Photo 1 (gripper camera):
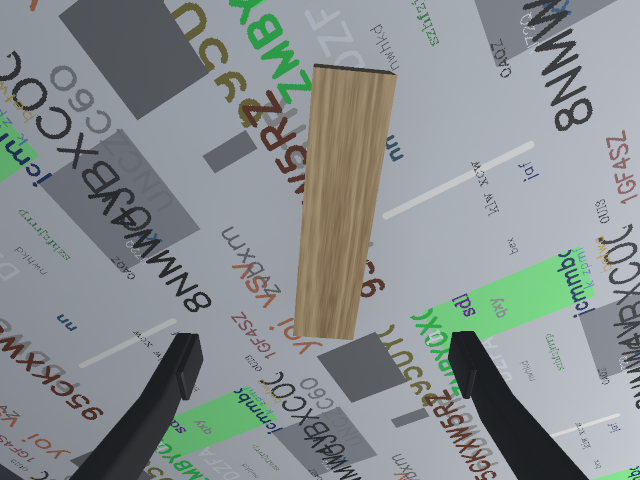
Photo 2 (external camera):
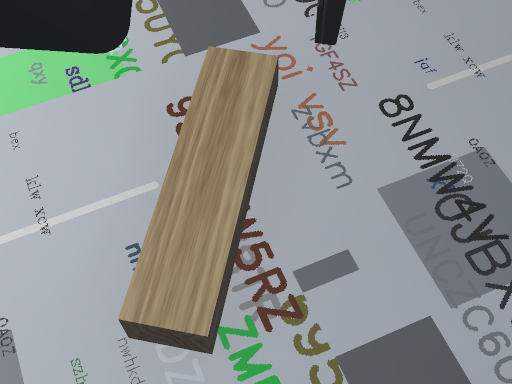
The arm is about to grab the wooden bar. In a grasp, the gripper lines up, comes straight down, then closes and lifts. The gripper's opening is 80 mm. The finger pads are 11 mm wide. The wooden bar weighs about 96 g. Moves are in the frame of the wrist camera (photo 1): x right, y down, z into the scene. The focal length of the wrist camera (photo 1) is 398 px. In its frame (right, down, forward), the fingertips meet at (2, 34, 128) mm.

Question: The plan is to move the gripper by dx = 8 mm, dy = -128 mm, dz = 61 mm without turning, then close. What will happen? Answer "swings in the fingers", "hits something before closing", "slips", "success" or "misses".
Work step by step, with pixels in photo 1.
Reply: Open fingertips: (255, 44) and (423, 42)
Their height above the table: 16 mm
Way in: clear.
Between the pads: nothing. They close 4 mm to the side of it.
Answer: misses
